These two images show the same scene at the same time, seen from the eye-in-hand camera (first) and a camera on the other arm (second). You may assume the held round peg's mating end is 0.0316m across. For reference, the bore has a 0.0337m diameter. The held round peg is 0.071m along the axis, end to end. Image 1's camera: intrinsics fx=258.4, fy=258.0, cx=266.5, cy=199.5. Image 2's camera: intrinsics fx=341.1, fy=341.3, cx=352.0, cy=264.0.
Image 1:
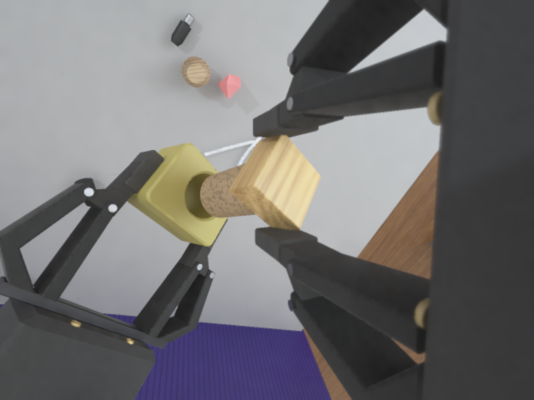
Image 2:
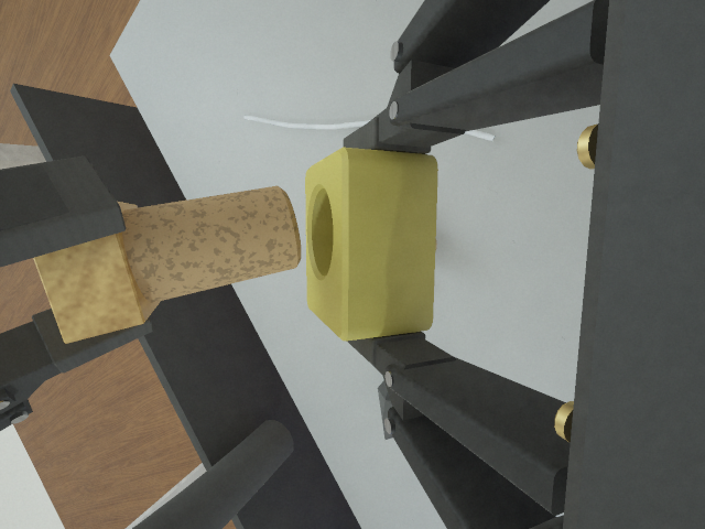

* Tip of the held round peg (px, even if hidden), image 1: (219, 196)
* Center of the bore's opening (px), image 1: (206, 196)
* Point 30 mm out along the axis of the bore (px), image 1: (234, 196)
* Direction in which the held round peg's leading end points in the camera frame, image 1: [-0.66, 0.10, 0.75]
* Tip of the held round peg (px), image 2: (290, 226)
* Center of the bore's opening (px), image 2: (318, 232)
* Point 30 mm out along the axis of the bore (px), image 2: (236, 233)
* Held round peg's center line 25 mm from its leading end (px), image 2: (222, 240)
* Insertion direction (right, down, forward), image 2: [0.93, -0.04, 0.36]
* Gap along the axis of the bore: 10.3 mm
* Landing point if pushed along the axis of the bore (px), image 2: (316, 226)
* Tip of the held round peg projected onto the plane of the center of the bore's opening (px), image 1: (210, 195)
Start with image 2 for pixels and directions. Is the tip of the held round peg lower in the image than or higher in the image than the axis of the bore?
Higher
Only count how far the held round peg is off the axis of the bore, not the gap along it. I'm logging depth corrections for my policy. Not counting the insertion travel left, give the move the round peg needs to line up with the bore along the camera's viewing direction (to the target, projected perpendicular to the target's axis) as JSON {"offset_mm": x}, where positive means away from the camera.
{"offset_mm": -2.1}
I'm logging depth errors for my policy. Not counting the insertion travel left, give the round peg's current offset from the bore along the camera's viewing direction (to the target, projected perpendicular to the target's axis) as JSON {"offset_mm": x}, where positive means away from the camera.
{"offset_mm": 2.1}
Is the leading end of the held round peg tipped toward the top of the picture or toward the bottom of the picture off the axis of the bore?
Up
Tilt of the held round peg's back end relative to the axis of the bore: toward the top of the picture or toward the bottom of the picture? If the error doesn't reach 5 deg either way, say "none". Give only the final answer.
Down
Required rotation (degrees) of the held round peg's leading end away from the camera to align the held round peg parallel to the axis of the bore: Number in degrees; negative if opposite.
+1
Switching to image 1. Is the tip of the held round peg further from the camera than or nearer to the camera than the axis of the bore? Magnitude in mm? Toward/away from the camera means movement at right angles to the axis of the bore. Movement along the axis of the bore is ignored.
3.2 mm further
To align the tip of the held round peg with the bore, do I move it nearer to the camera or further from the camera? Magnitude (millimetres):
3.2 mm nearer
